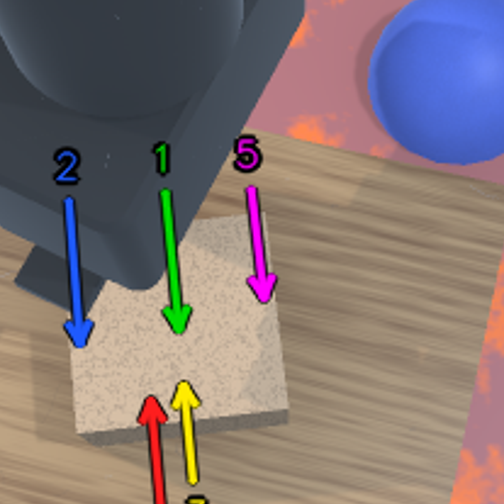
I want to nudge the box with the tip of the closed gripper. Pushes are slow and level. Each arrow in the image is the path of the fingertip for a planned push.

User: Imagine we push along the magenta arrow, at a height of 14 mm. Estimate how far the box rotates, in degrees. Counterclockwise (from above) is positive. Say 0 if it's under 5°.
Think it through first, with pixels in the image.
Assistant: The push goes from (251, 189) to (264, 297).
In the image, it goes mostly down.
The center of mass is at (178, 332).
The push's line passes right of the center of mass.
Pushing down, right of the center of mass, turns it clockwise.
Answer: -33
